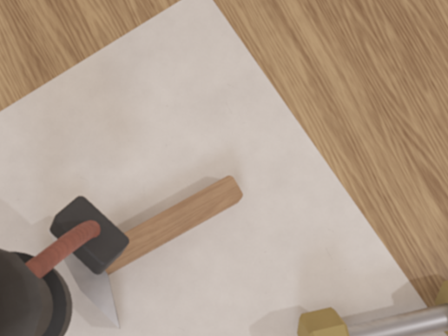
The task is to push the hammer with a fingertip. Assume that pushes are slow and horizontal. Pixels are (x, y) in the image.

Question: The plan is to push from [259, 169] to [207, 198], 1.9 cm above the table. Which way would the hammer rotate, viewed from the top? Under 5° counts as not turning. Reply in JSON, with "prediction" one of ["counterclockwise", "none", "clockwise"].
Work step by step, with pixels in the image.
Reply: In the image, it goes mostly left.
The center of mass is at [92, 262].
The push's line passes through the center of mass.
Pushing left, through the center of mass, slides it with almost no turn.
Answer: {"prediction": "none"}
